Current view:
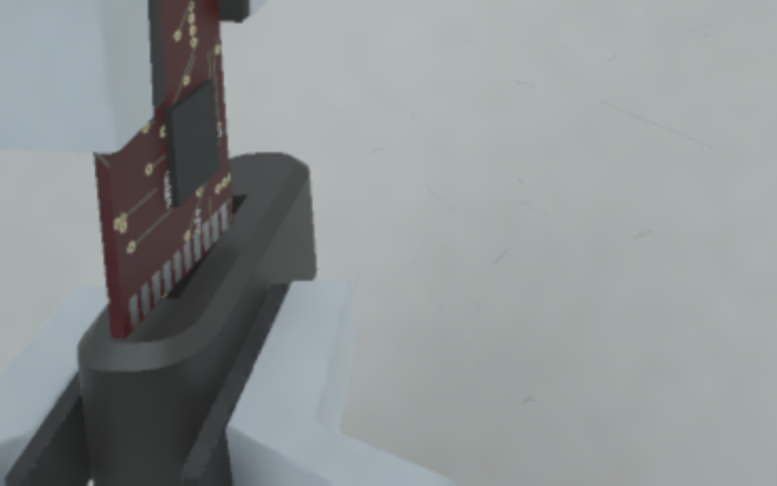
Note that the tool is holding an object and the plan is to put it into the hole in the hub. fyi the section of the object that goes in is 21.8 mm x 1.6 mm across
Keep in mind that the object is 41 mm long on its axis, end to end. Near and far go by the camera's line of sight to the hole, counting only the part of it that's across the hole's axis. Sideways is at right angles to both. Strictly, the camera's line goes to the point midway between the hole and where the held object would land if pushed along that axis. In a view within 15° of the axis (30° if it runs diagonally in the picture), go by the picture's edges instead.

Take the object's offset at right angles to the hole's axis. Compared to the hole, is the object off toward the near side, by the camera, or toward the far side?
Toward the near side, 8 mm.

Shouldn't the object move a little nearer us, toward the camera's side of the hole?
No

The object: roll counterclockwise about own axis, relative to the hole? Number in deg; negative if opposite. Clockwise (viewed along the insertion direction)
-9

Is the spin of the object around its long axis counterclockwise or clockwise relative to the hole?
clockwise

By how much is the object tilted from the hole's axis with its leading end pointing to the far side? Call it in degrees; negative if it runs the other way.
1

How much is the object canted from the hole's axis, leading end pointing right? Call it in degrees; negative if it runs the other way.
-1
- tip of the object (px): [178, 276]
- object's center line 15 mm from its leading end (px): [168, 159]
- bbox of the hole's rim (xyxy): [158, 194, 248, 299]
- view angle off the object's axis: 58 degrees
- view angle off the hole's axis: 60 degrees
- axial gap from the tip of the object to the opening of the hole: 1 mm
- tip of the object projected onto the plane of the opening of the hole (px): [179, 287]
